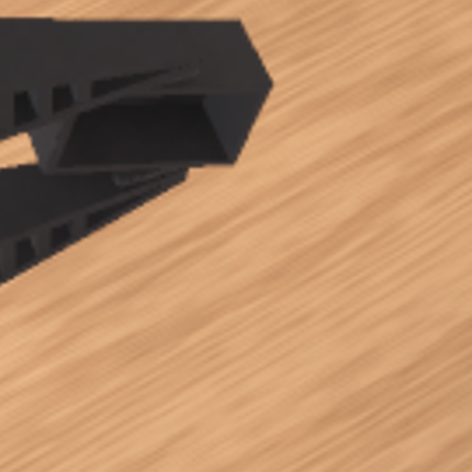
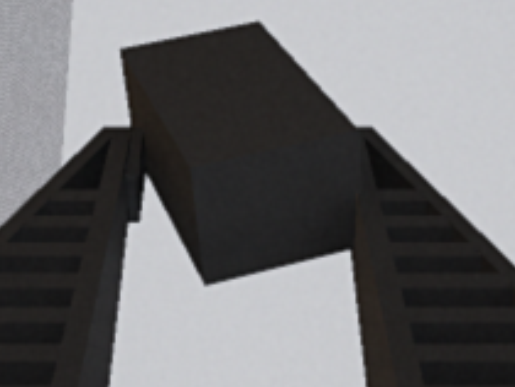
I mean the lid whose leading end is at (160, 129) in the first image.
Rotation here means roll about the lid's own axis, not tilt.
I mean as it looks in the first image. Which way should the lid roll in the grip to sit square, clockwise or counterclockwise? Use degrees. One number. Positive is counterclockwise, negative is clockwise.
17

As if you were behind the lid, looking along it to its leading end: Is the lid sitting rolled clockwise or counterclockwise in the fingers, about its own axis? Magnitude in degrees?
17 degrees counterclockwise

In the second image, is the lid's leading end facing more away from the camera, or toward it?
Away
